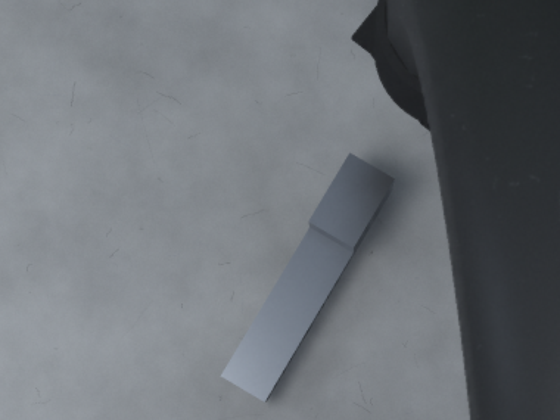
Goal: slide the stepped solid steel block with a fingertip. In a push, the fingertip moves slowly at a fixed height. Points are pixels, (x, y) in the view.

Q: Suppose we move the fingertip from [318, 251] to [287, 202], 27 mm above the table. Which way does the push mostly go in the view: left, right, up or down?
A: up

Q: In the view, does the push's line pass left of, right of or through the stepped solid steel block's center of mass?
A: Through it

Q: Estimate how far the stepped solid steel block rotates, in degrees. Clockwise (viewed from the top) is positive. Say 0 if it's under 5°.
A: 0
